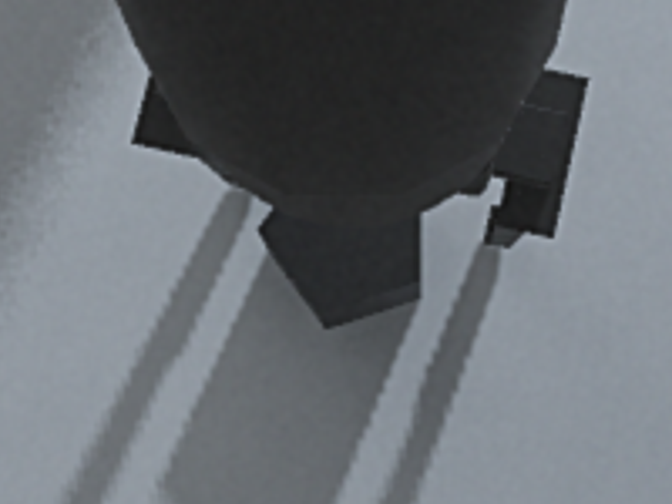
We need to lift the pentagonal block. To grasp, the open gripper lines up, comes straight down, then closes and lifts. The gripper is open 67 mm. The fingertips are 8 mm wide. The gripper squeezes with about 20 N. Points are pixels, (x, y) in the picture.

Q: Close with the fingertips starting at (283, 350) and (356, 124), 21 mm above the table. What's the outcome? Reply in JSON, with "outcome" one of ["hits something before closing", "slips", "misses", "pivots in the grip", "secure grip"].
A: {"outcome": "secure grip"}
